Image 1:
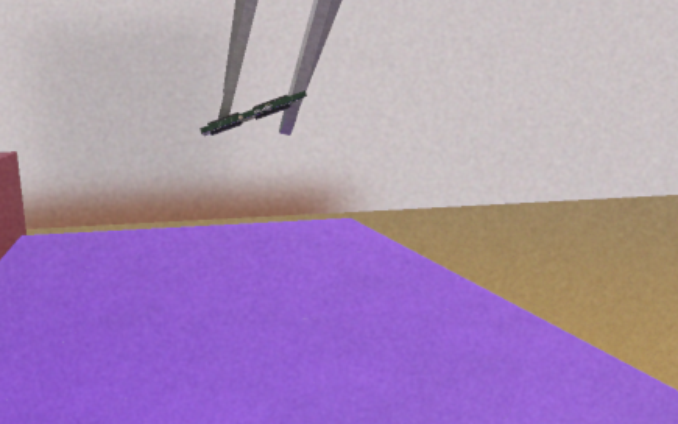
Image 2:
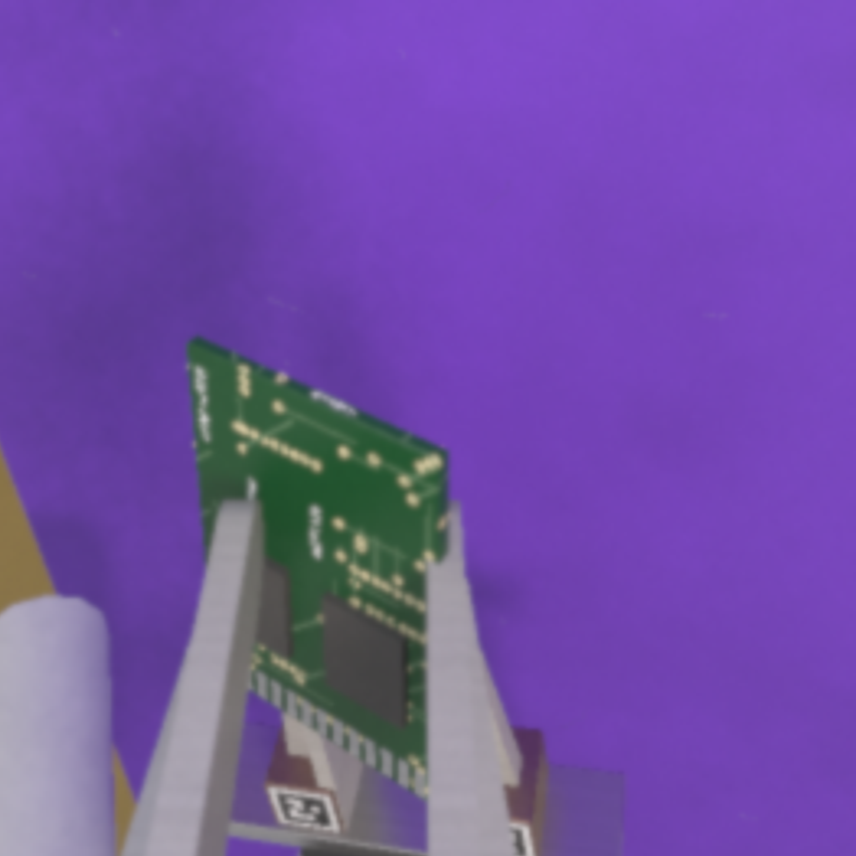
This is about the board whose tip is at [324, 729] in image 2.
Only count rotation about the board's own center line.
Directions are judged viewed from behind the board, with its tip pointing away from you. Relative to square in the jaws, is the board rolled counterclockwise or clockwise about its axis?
clockwise

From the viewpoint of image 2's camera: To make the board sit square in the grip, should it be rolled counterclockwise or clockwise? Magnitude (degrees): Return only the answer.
32 deg counterclockwise
